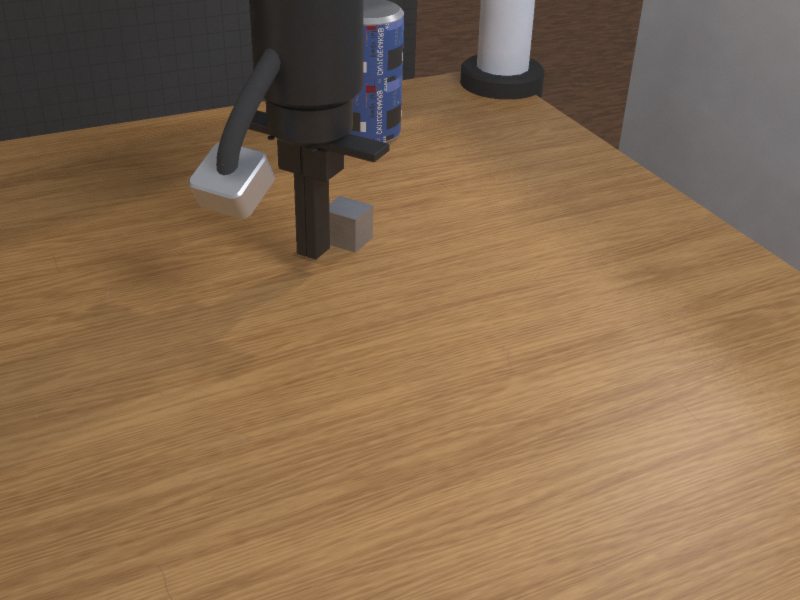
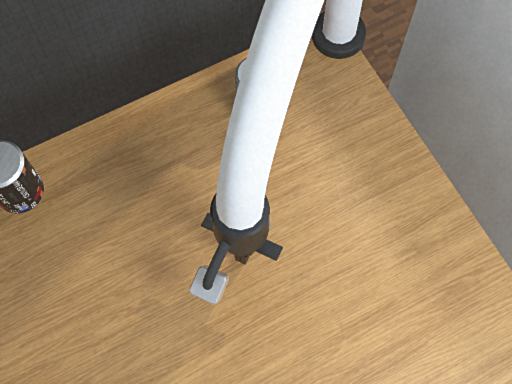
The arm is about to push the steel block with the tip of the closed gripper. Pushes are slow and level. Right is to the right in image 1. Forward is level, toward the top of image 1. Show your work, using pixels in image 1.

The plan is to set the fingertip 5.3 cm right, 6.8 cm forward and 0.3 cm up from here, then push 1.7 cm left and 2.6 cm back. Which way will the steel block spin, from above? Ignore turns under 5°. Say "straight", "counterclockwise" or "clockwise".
Center of mass: (347, 224)
Path: (386, 205) to (364, 221)
Looking along the push, its line passes 1.2 cm left of the center of mass.
Pushing on the left turns it clockwise.
Answer: clockwise
